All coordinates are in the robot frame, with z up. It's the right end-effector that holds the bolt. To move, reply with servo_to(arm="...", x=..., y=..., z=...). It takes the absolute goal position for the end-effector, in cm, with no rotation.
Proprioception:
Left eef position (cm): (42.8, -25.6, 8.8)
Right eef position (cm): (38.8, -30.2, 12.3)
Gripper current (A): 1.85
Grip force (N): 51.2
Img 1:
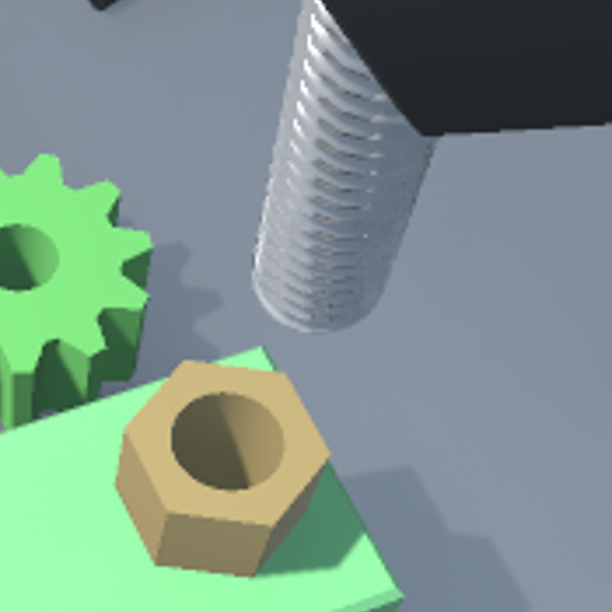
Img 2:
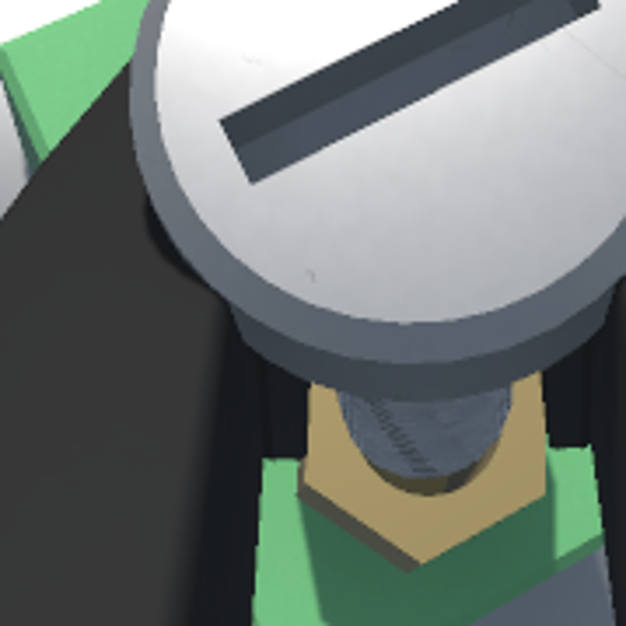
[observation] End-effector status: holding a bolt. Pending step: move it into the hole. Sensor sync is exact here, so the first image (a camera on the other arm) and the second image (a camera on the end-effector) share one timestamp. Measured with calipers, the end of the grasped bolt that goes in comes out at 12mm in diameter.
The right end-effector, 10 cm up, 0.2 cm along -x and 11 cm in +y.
servo_to(arm="right", x=38.6, y=-19.2, z=22.3)

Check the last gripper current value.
1.85 A
